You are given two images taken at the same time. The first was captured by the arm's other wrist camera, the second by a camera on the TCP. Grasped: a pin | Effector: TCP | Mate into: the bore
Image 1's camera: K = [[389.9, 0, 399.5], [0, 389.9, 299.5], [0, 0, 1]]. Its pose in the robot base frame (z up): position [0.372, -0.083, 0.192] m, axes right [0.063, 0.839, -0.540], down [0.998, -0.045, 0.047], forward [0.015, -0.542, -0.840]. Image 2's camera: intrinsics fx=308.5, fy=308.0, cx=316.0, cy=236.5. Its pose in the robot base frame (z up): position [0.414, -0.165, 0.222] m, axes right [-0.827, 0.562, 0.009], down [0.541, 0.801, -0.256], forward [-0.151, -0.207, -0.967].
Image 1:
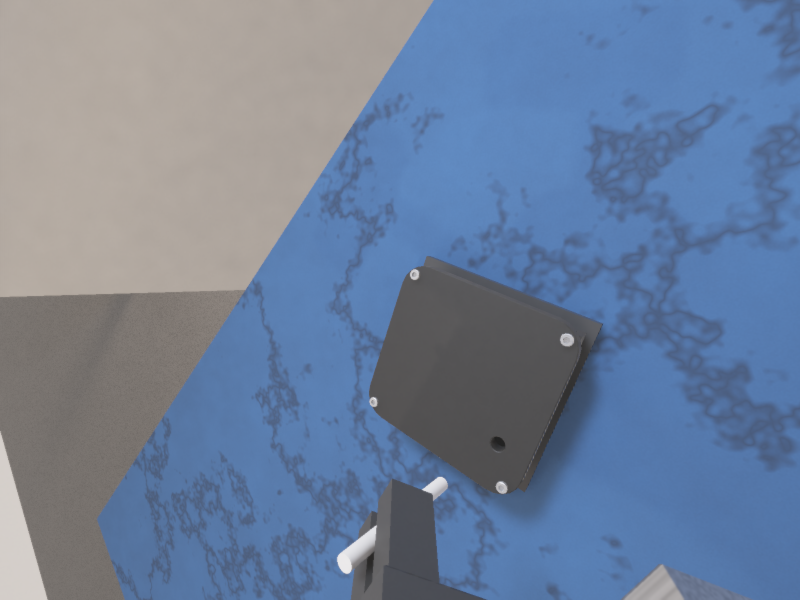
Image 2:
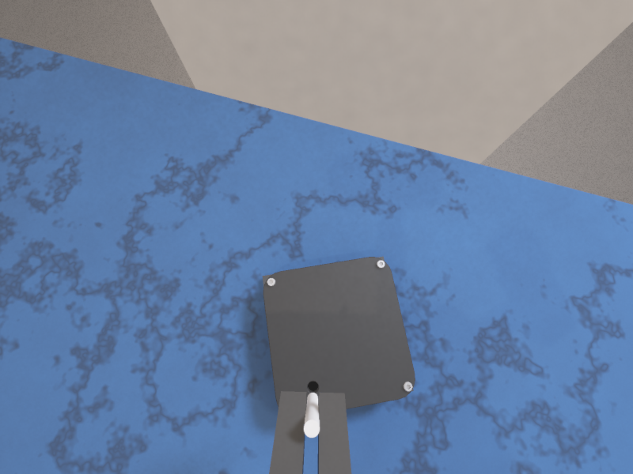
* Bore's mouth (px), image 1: (497, 444)
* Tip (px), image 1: (441, 483)
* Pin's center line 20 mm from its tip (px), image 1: (404, 514)
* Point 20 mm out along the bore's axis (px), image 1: (478, 464)
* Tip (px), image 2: (312, 398)
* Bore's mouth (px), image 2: (313, 387)
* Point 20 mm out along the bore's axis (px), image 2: (312, 396)
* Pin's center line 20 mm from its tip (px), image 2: (312, 409)
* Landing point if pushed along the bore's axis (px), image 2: (312, 378)
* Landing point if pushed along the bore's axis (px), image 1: (488, 437)
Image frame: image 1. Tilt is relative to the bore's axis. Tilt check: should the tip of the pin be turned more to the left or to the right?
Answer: left
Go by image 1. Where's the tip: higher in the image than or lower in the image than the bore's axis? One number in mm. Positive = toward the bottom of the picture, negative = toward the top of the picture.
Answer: -2.0
